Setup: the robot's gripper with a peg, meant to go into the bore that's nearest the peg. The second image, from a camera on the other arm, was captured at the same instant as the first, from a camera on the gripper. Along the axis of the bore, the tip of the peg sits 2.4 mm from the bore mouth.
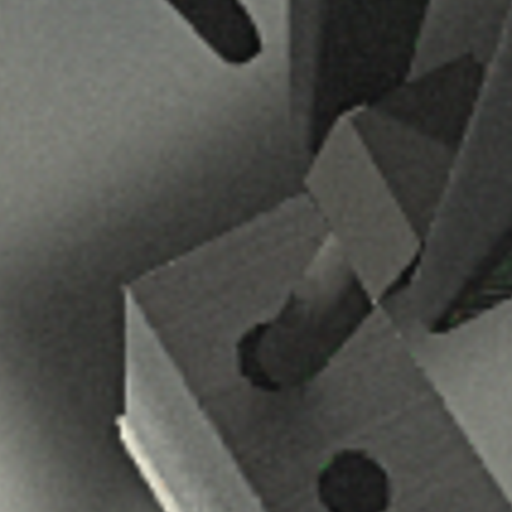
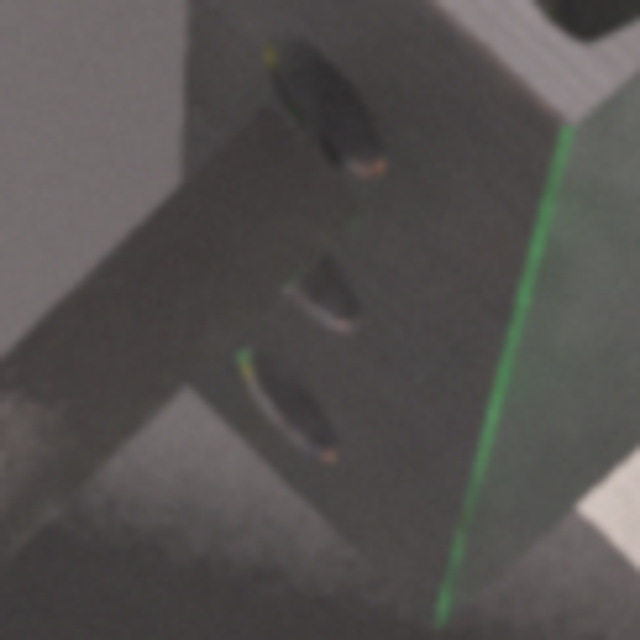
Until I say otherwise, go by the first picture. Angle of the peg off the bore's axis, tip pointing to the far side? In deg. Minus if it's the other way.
8
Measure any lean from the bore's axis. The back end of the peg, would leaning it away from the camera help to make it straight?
Yes
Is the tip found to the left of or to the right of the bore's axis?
right
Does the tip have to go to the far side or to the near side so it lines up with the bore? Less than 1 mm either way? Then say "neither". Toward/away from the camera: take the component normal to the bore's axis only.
neither
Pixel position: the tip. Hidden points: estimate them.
[291, 353]
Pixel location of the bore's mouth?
[272, 356]
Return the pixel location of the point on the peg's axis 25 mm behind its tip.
[334, 296]
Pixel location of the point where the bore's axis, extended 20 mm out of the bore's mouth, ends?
[287, 285]
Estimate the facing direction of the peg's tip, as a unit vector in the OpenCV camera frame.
[-0.09, 0.12, 0.99]
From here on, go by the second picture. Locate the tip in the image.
[309, 163]
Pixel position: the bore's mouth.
[324, 105]
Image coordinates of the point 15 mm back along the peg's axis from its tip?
[116, 350]
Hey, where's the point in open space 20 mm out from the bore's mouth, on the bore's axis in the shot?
[58, 329]
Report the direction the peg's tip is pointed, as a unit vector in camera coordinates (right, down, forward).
[0.72, -0.70, 0.03]
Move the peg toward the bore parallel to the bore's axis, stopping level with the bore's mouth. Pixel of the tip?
[341, 137]
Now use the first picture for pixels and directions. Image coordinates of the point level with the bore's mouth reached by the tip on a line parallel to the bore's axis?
[289, 361]
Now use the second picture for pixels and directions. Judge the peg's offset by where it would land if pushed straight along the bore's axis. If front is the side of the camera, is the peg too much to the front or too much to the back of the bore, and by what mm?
Too much to the back, 1.0 mm.
